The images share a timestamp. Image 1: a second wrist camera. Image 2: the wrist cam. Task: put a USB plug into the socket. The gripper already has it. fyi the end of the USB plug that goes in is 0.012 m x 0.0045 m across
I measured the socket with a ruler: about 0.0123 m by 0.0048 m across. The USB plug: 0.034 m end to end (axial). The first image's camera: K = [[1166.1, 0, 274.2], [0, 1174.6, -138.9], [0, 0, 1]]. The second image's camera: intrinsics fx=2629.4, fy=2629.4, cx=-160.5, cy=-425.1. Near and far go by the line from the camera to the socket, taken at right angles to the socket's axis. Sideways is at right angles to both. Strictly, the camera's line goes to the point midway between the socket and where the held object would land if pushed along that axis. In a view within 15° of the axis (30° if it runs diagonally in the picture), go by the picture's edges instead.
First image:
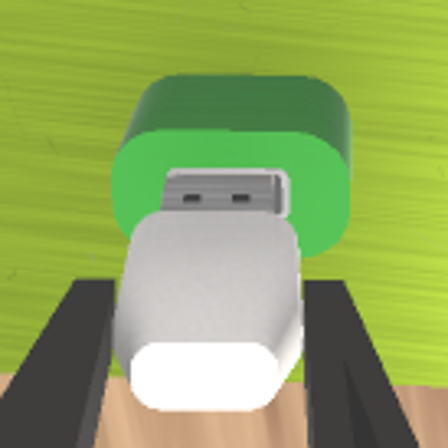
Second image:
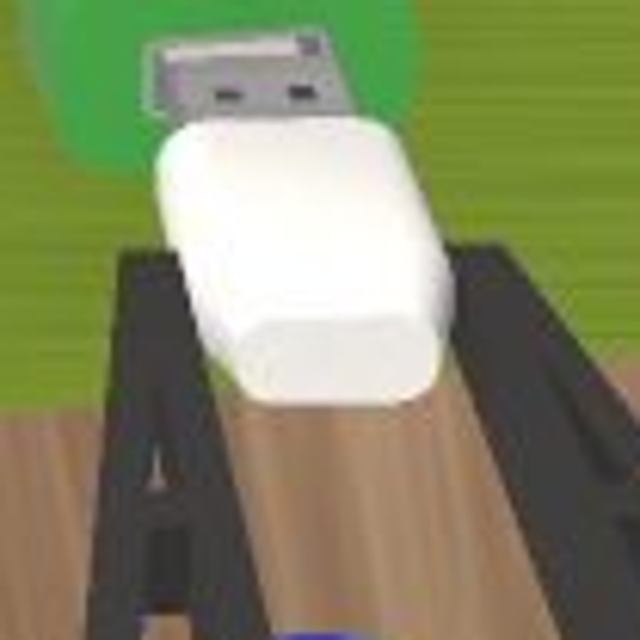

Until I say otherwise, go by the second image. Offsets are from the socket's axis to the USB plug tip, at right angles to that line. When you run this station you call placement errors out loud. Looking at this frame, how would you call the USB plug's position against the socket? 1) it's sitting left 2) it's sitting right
2

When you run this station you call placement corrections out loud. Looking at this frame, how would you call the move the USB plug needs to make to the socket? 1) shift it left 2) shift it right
1

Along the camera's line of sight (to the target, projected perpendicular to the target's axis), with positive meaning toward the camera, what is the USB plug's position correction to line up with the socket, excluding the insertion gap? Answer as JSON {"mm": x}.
{"mm": 1}

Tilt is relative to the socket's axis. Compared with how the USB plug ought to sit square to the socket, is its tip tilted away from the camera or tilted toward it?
Toward it

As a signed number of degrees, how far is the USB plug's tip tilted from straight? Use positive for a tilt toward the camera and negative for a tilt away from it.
+2°

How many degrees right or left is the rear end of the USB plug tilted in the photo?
6° left.

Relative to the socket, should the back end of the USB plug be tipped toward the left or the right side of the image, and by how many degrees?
Toward the right side, 6 degrees

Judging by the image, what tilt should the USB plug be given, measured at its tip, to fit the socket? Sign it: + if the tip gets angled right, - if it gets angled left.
-6°
